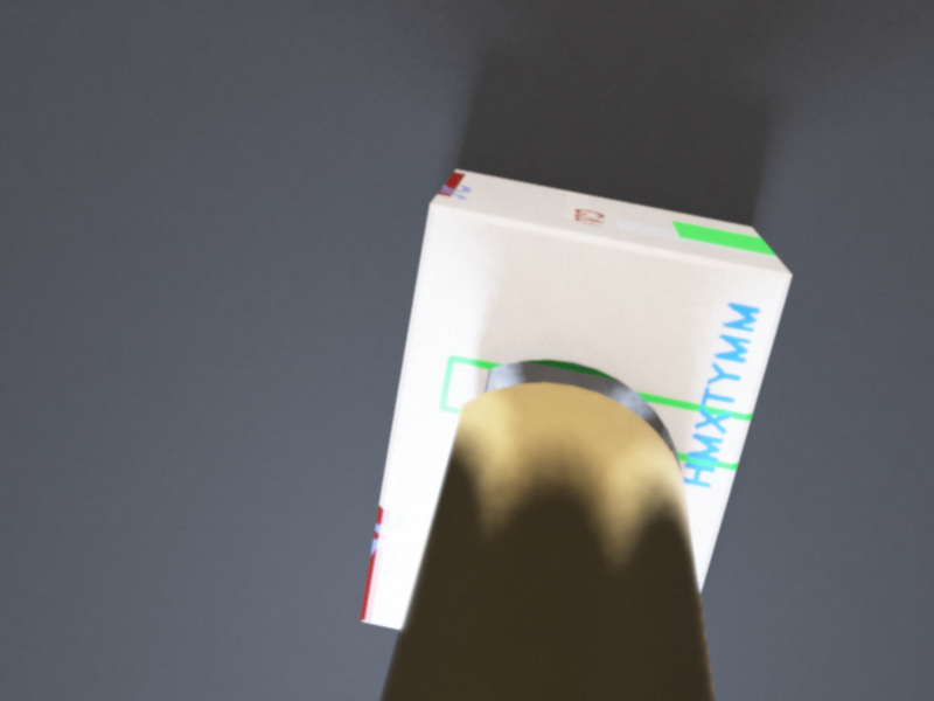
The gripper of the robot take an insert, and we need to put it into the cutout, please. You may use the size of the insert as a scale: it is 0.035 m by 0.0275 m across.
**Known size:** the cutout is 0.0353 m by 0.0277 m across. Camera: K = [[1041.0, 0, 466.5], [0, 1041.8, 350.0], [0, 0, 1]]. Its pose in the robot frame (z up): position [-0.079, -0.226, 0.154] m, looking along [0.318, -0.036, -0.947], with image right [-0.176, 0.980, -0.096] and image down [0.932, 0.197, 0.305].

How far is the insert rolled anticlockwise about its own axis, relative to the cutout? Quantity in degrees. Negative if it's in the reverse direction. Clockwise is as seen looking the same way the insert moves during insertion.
11
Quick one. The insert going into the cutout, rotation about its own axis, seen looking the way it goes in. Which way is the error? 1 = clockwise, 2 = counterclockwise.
2
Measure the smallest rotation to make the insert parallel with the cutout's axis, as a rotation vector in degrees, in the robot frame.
[0, -6, 0]
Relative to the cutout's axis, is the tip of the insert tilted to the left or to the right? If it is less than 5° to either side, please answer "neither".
neither
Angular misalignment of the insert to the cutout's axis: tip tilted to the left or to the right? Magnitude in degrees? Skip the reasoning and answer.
1° right
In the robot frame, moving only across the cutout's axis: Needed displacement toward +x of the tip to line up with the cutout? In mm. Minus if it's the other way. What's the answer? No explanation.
0
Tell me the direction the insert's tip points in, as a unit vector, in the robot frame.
[-0.11, 0.01, -0.99]
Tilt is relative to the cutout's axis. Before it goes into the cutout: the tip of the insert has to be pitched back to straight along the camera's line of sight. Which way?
Away from the lens
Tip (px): (544, 509)
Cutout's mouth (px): (544, 487)
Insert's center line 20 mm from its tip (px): (534, 610)
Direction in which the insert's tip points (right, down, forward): [0.12, -0.40, 0.91]
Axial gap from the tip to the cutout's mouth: 6 mm
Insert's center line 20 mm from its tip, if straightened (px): (539, 594)
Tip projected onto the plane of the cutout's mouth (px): (545, 488)
